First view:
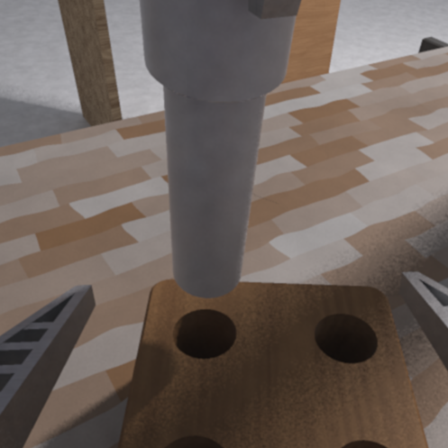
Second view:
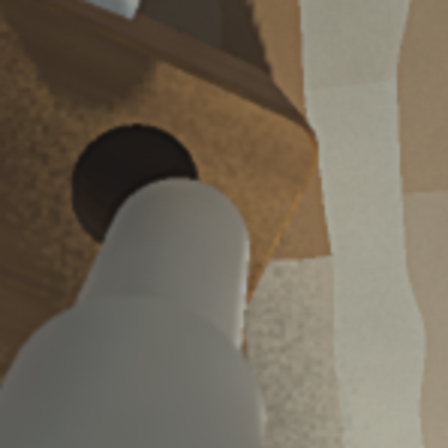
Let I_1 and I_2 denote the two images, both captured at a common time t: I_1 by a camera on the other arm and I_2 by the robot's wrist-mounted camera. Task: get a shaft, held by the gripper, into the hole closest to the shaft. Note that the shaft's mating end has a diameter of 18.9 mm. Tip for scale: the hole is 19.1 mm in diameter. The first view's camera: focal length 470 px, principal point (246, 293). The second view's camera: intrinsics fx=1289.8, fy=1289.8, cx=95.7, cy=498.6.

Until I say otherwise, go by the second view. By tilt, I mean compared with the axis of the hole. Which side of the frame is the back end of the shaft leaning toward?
Left

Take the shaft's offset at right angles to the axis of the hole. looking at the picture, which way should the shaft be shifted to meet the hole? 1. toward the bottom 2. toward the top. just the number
2

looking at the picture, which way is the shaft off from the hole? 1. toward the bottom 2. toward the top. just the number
1

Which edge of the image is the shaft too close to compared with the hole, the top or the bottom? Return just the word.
bottom

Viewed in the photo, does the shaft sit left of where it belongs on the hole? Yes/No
No

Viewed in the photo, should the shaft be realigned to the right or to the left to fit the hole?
Left

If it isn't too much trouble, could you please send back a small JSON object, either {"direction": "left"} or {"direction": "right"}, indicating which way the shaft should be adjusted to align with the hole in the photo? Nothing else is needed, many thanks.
{"direction": "left"}
